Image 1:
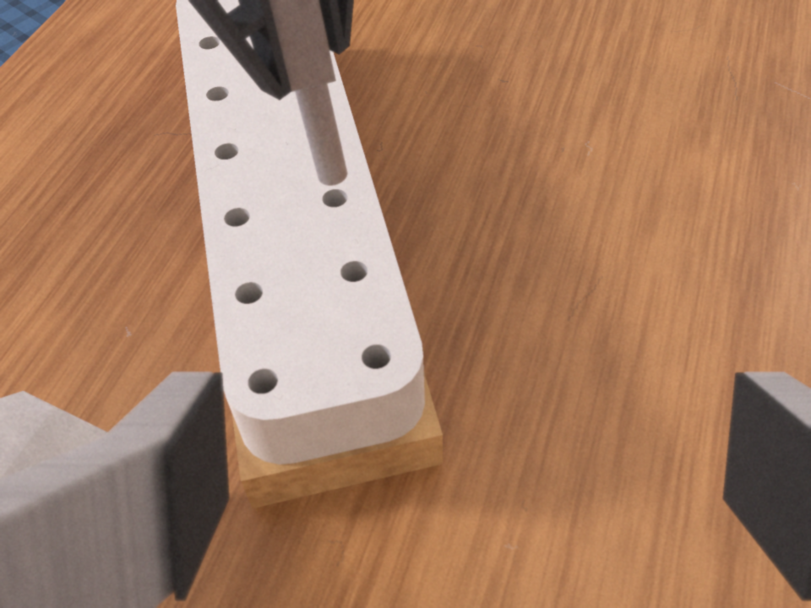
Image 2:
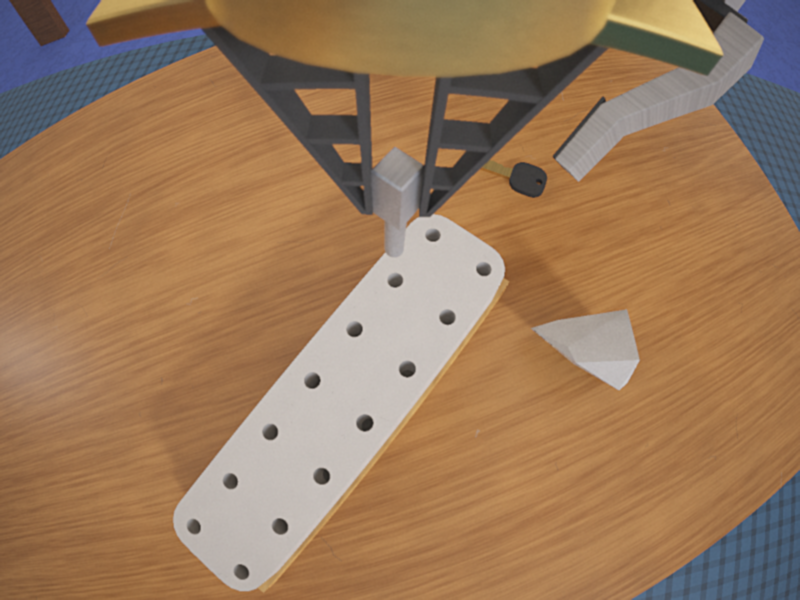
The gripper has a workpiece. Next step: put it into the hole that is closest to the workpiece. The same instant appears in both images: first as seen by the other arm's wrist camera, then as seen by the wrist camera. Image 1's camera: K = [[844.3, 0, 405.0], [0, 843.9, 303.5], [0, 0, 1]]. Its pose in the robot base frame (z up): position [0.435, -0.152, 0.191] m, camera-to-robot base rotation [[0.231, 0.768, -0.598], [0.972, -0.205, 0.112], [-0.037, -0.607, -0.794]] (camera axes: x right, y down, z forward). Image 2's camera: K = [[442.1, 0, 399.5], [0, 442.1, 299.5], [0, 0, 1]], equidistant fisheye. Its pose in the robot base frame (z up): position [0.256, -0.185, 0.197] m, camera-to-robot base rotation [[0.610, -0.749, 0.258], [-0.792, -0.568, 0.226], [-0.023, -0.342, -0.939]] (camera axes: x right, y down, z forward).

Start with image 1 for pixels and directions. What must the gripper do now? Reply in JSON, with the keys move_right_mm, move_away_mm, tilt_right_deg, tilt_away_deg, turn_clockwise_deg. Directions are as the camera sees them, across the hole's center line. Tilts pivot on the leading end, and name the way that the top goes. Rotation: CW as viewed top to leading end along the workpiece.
{"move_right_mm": 1.8, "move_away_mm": -0.9, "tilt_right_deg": 4, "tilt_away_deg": 0, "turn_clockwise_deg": 0}
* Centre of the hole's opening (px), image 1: (354, 271)
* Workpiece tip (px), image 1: (332, 174)
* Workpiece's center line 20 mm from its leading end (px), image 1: (314, 100)
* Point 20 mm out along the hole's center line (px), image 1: (346, 213)
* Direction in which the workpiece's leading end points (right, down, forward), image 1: [0.11, 0.59, 0.80]
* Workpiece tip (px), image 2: (394, 248)
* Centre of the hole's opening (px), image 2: (395, 280)
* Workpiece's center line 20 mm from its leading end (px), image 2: (395, 220)
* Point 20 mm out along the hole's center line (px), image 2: (393, 258)
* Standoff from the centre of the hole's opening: 0.0312 m
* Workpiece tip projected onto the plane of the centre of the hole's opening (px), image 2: (397, 284)
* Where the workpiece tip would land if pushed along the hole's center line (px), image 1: (346, 269)
